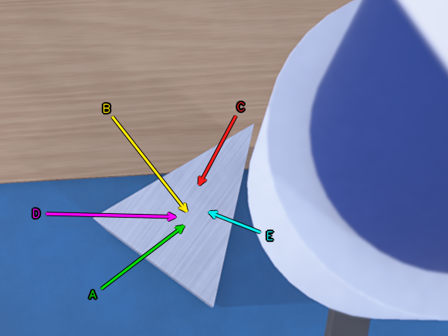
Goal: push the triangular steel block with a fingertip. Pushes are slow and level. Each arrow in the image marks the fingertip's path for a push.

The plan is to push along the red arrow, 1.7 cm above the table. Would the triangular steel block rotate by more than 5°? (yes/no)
yes
